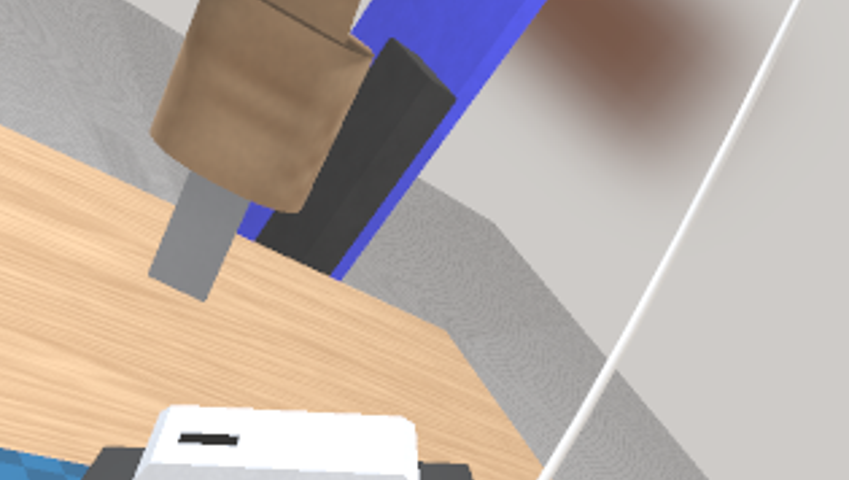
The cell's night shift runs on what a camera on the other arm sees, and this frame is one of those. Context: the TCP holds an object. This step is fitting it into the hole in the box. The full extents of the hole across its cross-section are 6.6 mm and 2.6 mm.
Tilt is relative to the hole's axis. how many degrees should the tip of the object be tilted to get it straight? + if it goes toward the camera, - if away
+4°
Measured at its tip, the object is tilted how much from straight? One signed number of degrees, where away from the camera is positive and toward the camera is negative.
+4°
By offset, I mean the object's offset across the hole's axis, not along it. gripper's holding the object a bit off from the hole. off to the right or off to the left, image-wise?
to the left
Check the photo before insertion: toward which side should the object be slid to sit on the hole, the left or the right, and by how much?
The right, 2.6 mm
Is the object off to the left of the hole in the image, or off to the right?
It's off to the left.
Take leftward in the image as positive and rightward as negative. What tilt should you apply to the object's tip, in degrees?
-25°
